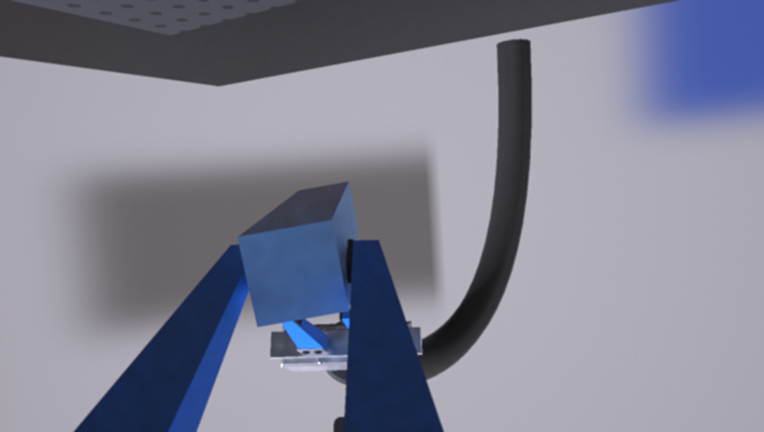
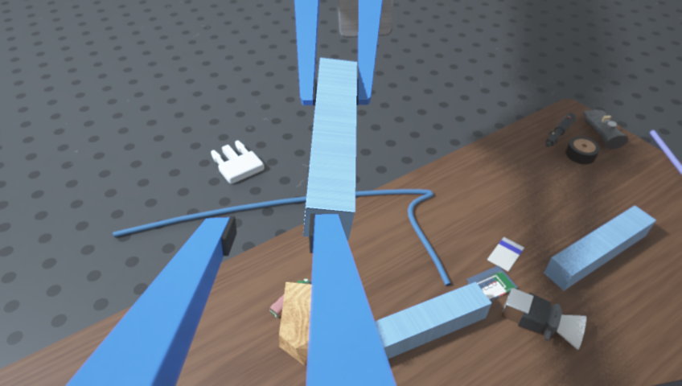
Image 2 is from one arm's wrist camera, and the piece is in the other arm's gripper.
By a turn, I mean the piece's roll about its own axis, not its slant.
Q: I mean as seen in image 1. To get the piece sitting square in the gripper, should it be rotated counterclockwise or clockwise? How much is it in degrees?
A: Clockwise, 8°
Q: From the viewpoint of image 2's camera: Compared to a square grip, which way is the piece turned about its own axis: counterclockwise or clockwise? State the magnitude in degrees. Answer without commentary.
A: Clockwise, 8°
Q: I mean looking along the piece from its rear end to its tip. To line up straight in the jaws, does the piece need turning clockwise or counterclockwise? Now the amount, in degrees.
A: Clockwise, 8°
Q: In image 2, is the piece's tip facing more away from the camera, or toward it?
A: Toward
